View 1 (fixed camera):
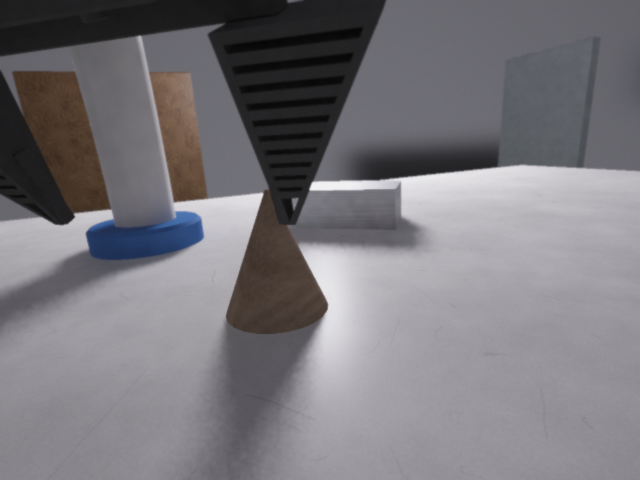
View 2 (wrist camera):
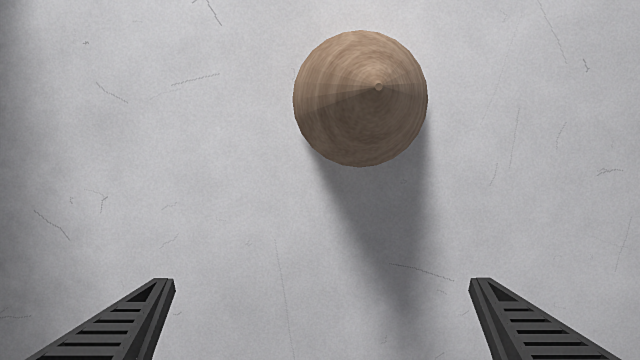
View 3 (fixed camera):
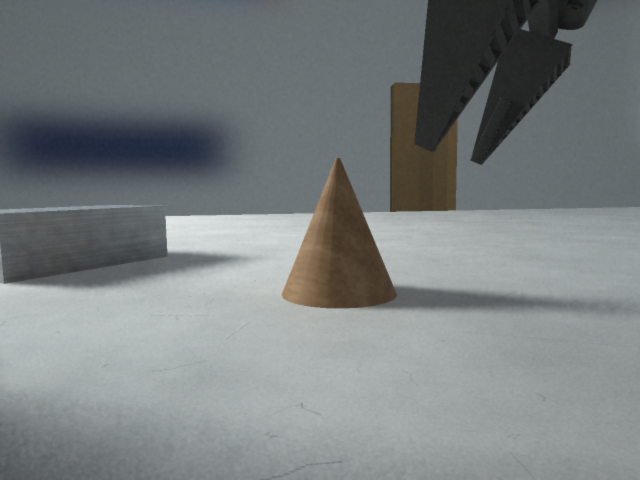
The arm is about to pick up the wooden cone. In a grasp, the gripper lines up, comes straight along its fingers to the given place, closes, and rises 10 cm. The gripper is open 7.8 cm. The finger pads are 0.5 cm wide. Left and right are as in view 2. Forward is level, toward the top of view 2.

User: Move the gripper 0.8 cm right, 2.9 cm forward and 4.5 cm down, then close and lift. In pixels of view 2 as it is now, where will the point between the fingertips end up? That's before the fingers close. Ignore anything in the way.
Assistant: (345, 163)

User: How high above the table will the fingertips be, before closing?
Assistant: 1.0 cm

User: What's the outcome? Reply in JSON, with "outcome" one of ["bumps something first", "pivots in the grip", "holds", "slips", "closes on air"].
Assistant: {"outcome": "closes on air"}

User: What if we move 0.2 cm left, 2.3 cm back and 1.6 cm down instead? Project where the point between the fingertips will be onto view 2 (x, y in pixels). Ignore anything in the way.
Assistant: (316, 342)

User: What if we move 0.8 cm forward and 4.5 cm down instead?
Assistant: (321, 221)

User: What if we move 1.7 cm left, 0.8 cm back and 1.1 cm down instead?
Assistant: (264, 297)
